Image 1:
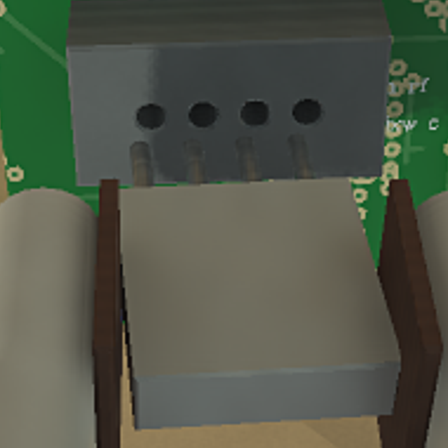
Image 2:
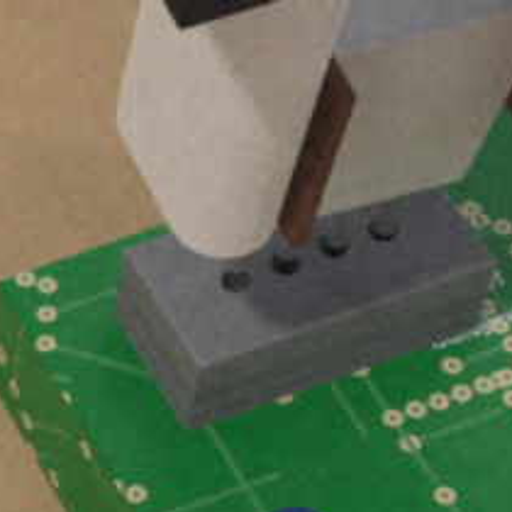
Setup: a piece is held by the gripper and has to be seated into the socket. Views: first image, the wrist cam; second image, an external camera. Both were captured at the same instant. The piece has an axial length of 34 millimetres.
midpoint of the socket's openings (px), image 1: (229, 115)
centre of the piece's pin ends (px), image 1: (218, 145)
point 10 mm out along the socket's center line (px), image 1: (232, 169)
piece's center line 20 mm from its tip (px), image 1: (244, 282)
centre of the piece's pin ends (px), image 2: (311, 245)
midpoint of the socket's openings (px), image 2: (309, 253)
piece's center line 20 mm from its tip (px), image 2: (375, 110)
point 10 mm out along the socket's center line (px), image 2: (326, 183)
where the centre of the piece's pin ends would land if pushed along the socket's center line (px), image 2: (305, 267)
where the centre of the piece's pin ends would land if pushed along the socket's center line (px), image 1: (217, 128)
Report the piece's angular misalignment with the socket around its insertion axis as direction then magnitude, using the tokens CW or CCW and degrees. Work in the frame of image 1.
CW 2.1
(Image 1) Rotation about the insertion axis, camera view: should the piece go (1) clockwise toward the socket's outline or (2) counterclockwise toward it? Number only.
2
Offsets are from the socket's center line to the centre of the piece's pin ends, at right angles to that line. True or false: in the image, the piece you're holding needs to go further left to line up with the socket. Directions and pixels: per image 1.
False
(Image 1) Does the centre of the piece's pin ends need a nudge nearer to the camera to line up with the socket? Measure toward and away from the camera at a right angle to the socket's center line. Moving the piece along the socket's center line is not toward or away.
yes
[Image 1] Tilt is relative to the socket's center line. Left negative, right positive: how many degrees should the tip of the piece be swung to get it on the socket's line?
4.5°
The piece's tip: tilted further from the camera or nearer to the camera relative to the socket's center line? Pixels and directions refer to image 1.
nearer
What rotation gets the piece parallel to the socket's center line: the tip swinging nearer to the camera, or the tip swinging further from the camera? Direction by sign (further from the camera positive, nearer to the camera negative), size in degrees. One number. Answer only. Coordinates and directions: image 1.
6.0
